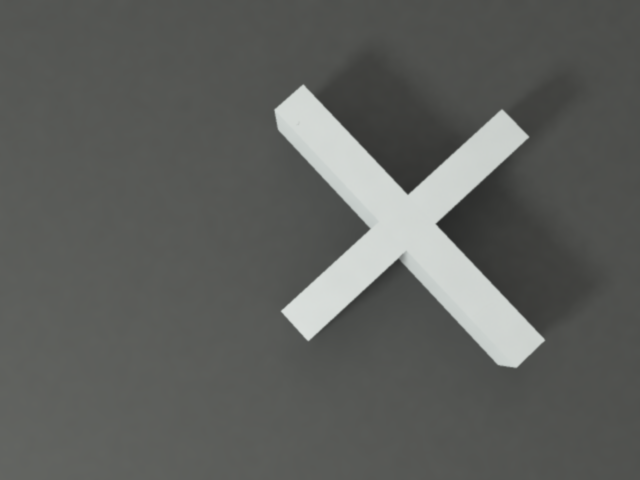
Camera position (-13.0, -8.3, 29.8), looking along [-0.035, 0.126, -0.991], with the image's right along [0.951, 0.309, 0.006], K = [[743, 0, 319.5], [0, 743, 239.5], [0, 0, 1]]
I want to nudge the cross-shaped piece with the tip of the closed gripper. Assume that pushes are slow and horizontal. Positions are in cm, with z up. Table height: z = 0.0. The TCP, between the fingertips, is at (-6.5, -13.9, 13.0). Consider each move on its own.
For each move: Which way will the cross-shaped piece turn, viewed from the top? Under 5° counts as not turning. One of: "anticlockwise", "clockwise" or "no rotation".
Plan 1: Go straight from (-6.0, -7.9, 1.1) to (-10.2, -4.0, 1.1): anticlockwise
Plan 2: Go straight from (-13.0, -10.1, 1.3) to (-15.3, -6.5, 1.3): clockwise
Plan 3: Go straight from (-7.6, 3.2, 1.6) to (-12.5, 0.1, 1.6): anticlockwise
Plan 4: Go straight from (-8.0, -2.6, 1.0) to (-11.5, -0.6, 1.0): anticlockwise
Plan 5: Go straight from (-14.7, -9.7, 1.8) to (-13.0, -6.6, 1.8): no rotation
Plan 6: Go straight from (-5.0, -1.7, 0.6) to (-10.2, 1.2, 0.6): anticlockwise
